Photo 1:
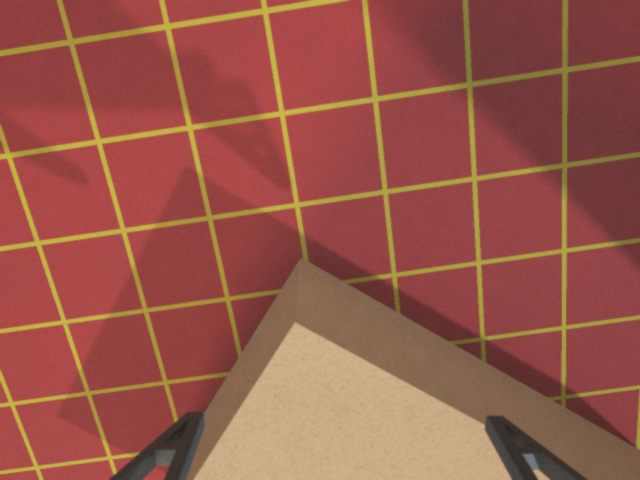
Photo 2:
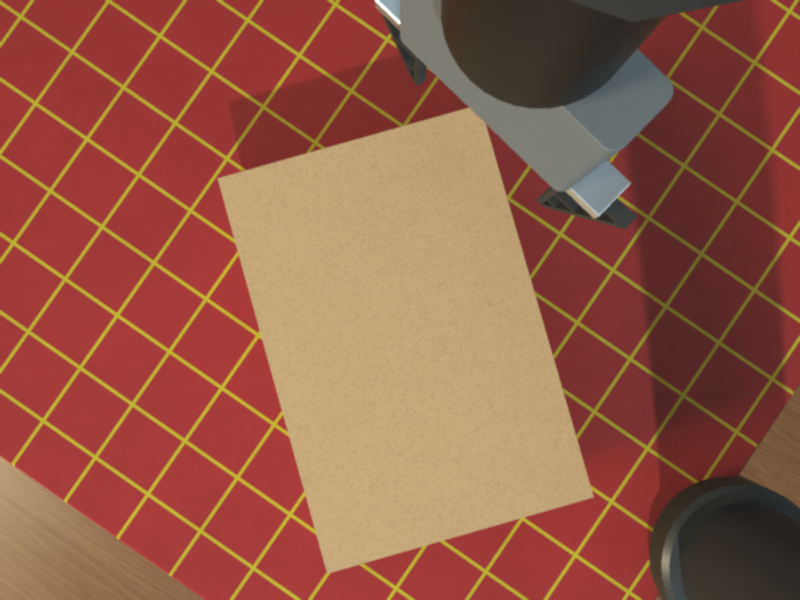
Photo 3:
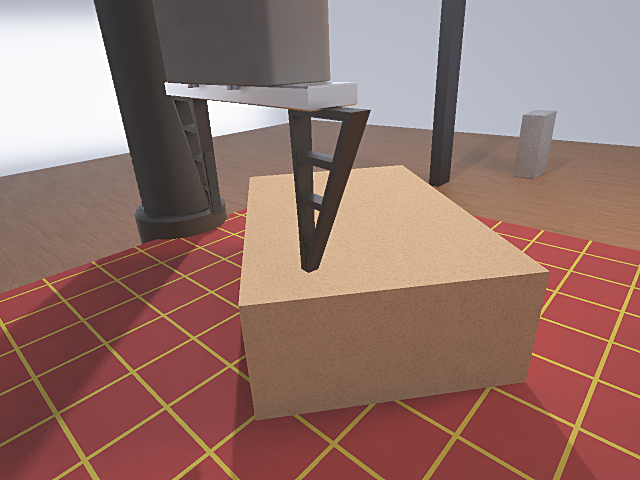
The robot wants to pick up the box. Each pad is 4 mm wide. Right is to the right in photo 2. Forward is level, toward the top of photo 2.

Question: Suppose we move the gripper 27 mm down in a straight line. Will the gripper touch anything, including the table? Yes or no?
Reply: No
